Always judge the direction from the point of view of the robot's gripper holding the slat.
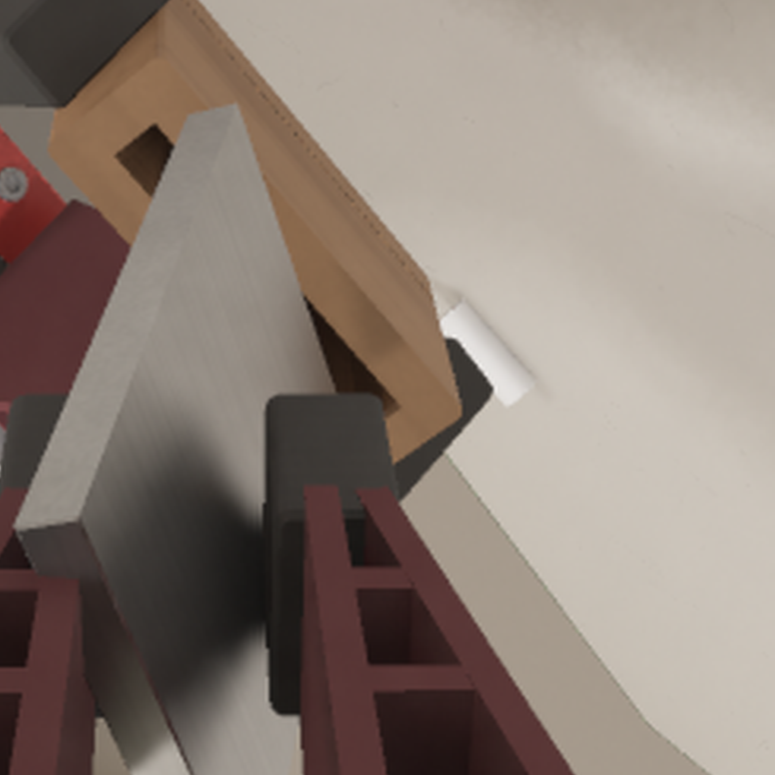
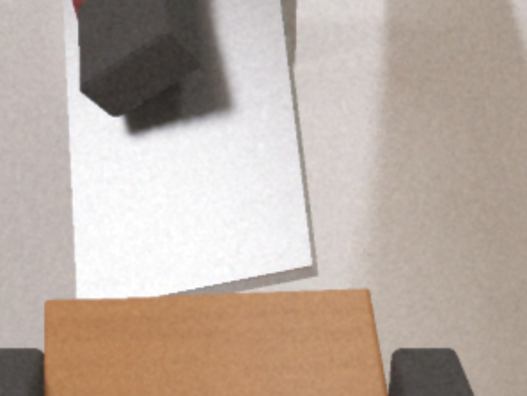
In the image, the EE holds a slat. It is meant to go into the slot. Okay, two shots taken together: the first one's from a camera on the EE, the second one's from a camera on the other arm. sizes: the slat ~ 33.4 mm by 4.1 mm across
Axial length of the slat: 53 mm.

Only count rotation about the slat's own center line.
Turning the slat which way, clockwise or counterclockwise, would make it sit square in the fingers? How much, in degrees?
clockwise, 19 deg
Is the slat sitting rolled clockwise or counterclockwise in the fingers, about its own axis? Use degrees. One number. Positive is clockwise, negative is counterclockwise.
-19
